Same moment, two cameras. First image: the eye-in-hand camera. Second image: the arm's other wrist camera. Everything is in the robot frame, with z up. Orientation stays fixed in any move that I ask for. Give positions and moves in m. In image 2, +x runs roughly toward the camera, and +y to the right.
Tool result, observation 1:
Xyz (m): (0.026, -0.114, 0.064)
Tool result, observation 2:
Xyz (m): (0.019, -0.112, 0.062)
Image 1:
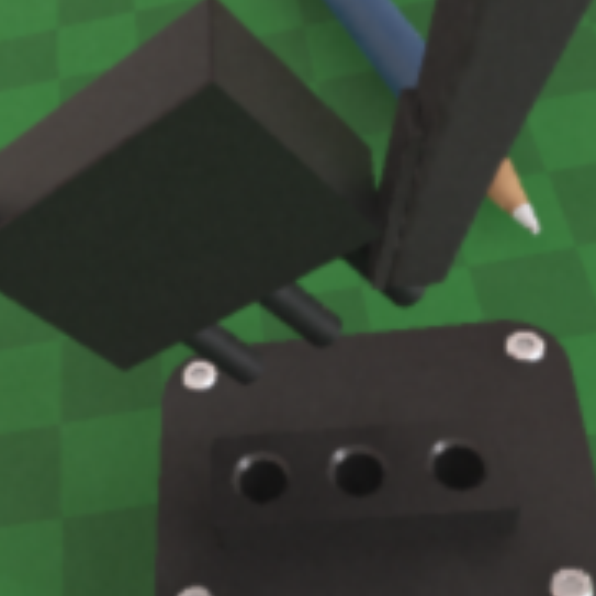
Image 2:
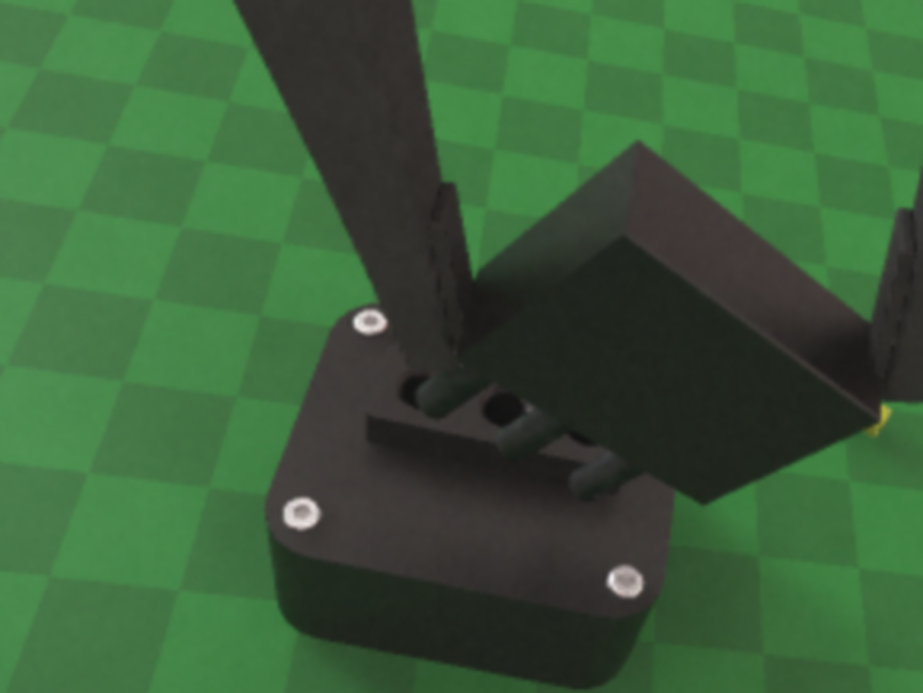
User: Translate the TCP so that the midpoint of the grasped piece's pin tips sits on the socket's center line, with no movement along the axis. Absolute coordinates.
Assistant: (0.005, -0.114, 0.062)

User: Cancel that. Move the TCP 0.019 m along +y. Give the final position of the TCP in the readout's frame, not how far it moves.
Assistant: (0.019, -0.093, 0.062)
